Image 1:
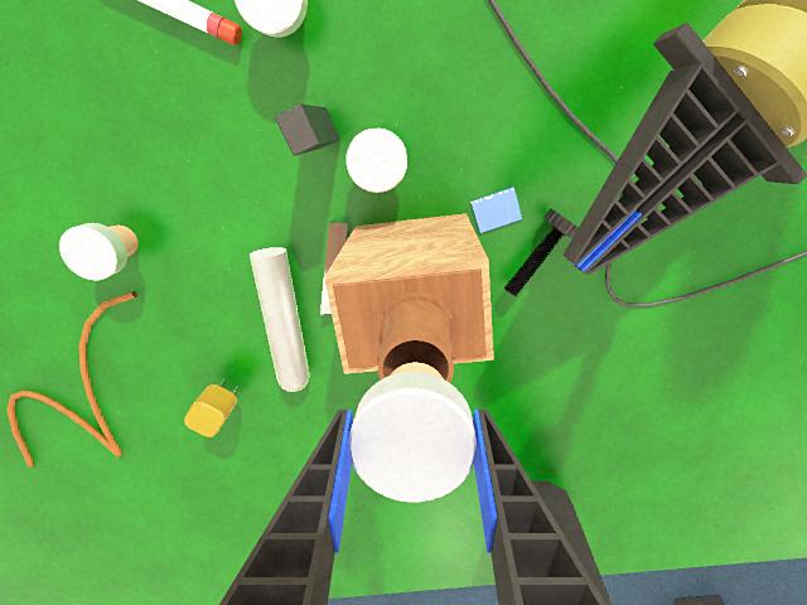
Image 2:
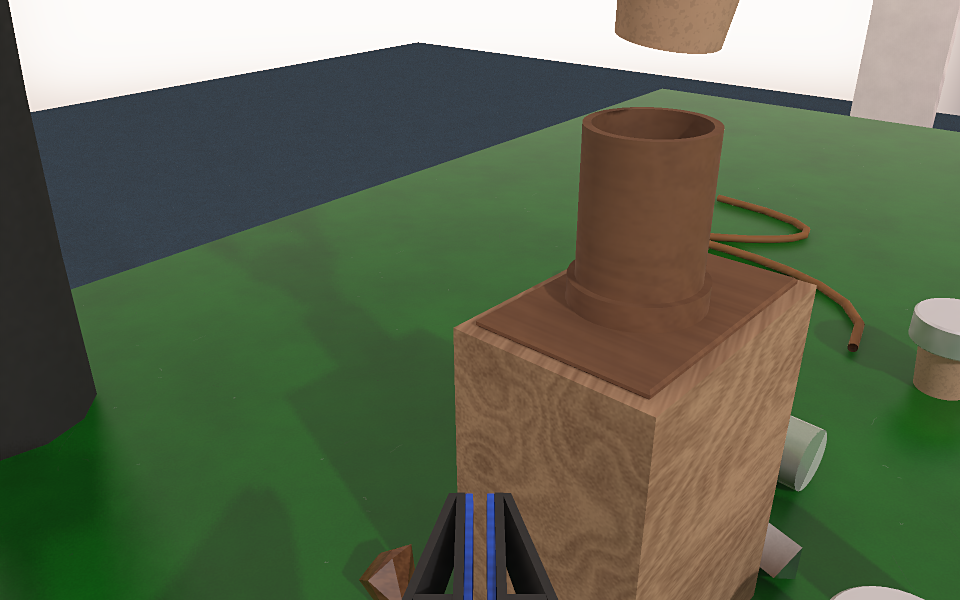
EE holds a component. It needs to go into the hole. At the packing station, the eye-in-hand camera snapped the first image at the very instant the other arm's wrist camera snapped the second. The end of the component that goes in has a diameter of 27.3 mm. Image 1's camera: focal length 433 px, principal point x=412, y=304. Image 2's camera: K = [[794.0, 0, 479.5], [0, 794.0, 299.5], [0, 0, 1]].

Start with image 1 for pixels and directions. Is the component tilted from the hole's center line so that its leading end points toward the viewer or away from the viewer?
Away
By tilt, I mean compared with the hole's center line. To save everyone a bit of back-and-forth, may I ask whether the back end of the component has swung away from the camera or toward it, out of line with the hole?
Toward
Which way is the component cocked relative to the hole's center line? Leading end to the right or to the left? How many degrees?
1 degree right
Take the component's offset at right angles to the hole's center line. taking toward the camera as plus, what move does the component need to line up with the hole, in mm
-2.2 mm
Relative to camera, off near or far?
Near
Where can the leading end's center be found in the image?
x=415, y=391
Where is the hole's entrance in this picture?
x=415, y=369
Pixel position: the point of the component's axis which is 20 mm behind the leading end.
x=414, y=417
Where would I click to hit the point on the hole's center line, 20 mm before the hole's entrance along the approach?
x=415, y=397
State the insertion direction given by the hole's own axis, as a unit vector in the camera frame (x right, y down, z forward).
[0.02, -0.39, 0.92]
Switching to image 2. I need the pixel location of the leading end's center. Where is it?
x=667, y=38
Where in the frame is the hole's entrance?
x=652, y=123
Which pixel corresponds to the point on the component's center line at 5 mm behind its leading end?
x=673, y=14
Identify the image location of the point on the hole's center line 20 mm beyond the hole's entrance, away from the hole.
x=660, y=32
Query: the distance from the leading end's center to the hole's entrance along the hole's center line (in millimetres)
19.0
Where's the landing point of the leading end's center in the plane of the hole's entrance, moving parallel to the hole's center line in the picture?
x=659, y=125
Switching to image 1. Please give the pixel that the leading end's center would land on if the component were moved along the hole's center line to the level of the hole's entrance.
x=416, y=365
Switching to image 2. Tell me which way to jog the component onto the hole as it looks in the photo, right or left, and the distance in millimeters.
Left, 1.6 millimeters
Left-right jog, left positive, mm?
1.6 mm
